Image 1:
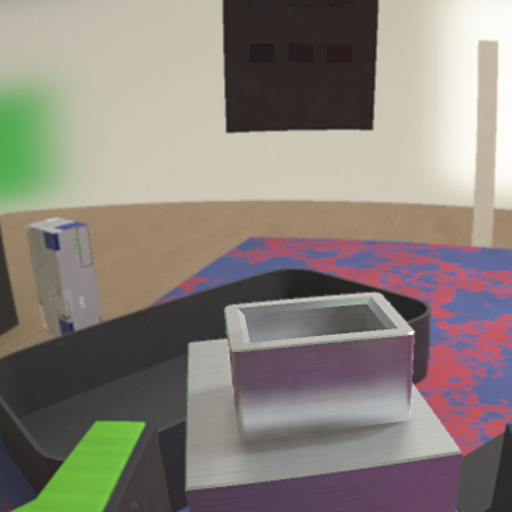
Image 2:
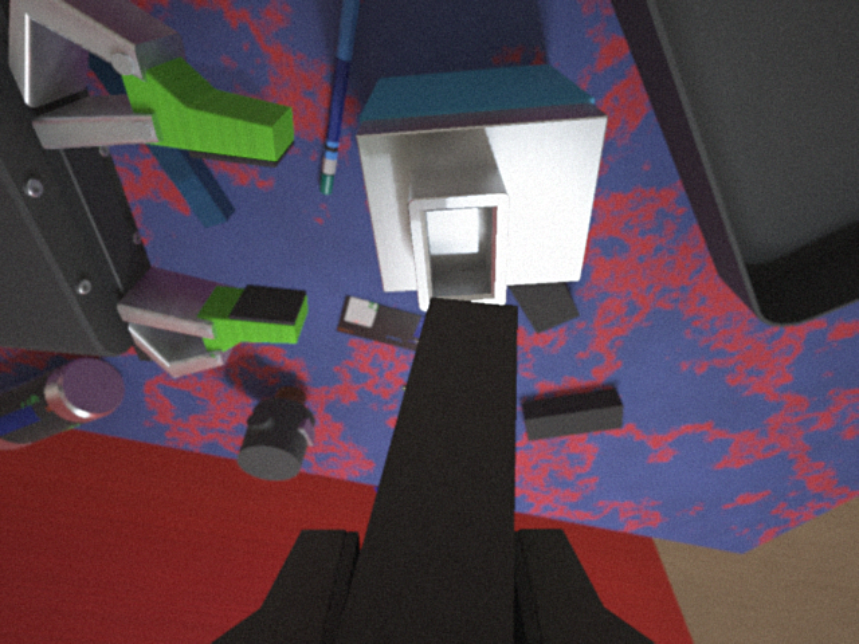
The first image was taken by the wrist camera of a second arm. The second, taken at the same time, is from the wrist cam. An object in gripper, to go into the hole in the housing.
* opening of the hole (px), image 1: (313, 317)
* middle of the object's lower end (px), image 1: (296, 122)
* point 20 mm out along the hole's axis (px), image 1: (310, 239)
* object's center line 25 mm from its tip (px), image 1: (297, 14)
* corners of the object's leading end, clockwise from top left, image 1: (228, 117), (357, 114), (373, 130), (226, 133)
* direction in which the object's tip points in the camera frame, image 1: [-0.02, 0.81, 0.58]
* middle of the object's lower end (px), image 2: (469, 350)
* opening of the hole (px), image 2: (460, 258)
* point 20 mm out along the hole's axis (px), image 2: (464, 292)
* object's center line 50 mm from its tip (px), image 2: (439, 570)
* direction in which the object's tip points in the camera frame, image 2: [0.16, -0.65, 0.75]
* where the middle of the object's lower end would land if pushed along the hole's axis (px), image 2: (459, 251)
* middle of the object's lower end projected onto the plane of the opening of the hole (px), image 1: (303, 318)

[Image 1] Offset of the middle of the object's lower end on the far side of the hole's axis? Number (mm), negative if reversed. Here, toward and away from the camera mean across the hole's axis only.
-1

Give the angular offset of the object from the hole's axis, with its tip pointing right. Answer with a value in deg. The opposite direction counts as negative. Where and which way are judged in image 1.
-2

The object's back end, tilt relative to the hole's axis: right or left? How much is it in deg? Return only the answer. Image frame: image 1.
right, 2 deg

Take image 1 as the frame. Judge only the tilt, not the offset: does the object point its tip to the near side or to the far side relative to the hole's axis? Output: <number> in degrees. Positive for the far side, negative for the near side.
9

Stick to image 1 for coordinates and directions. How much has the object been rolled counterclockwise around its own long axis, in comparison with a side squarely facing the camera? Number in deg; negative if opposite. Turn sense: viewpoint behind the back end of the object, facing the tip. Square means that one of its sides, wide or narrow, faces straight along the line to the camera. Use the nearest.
4

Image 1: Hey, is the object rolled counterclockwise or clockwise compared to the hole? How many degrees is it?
clockwise, 4 deg

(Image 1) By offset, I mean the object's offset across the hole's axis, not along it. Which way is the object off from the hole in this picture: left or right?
left

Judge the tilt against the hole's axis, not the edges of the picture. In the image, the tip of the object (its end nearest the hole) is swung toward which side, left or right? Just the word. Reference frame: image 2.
right

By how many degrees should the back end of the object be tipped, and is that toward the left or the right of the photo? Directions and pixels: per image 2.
9°, toward the right.
